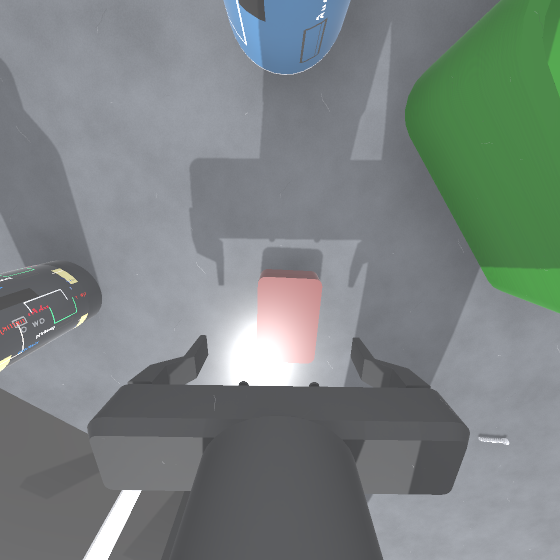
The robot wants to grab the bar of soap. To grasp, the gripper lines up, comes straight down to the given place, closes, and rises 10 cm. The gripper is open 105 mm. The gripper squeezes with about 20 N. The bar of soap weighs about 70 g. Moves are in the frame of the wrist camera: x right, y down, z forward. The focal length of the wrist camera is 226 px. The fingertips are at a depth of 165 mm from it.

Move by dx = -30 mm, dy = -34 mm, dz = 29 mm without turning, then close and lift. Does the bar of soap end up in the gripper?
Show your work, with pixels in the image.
Open fingertips: [182, 295] and [305, 297]
Their height above the table: 9 mm
Way in: a finger hits the bar of soap at [306, 313].
Answer: No
